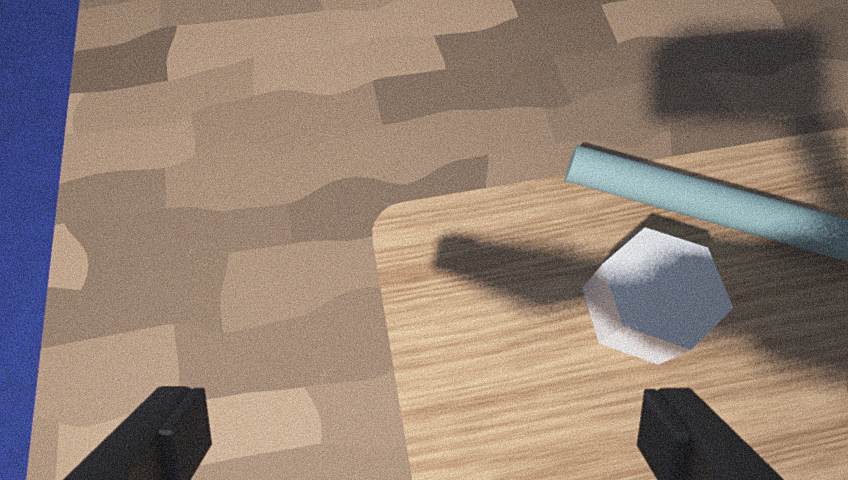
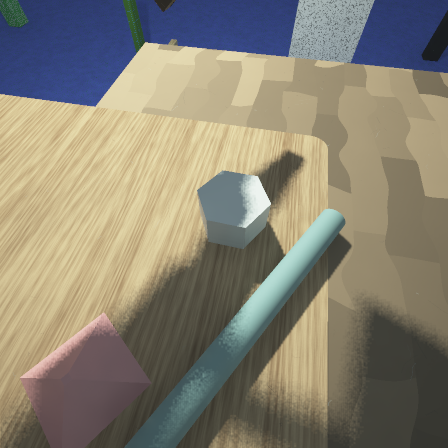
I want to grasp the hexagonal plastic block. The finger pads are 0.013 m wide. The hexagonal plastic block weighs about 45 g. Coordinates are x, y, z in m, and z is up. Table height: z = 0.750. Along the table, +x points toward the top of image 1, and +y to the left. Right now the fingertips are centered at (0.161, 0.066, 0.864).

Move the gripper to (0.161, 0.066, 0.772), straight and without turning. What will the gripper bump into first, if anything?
Nothing
